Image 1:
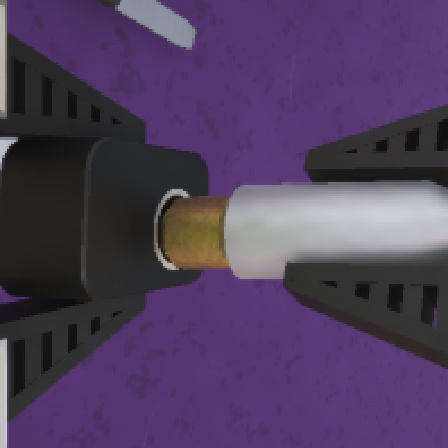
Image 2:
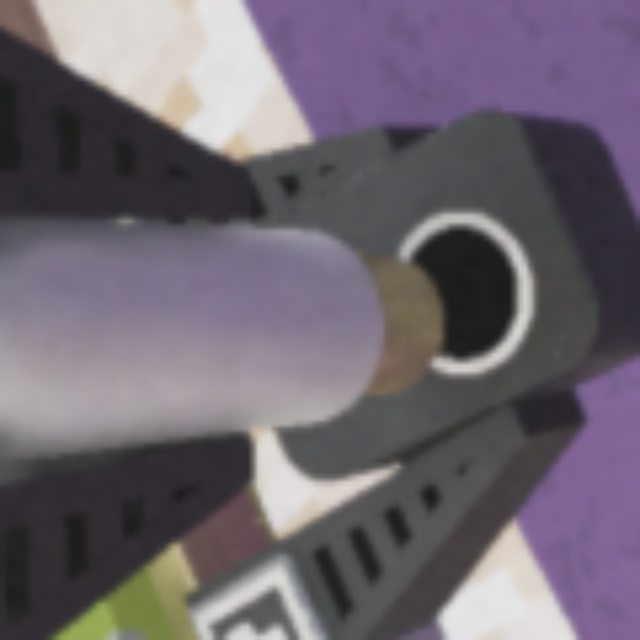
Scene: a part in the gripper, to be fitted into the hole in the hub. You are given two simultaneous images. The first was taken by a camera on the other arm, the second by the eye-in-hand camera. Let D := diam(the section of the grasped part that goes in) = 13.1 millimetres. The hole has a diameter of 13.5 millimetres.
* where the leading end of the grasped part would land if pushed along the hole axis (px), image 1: (158, 232)
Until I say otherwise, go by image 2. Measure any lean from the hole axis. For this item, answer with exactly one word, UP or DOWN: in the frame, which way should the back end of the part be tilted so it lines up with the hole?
DOWN
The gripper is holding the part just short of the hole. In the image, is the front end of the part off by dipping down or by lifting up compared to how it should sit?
down
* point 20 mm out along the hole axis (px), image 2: (327, 303)
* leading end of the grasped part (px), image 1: (173, 232)
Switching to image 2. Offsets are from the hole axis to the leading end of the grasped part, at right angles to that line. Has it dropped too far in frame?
Yes
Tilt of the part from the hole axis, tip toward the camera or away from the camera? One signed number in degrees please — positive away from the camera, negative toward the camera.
1
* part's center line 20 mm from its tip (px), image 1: (276, 231)
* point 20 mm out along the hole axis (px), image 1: (273, 231)
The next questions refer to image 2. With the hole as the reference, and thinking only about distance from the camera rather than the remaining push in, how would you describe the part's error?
Further from the camera than the target
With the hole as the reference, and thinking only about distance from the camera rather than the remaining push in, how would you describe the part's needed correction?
Closer to the camera
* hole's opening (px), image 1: (176, 229)
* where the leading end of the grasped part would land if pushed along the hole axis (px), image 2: (414, 322)
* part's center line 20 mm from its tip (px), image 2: (253, 328)
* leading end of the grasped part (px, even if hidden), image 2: (395, 323)
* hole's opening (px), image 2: (460, 293)
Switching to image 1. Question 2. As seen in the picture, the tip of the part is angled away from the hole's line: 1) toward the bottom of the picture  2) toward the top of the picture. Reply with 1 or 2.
1
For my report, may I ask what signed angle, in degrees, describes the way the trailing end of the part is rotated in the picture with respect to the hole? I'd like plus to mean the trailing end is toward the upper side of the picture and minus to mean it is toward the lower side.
+2°
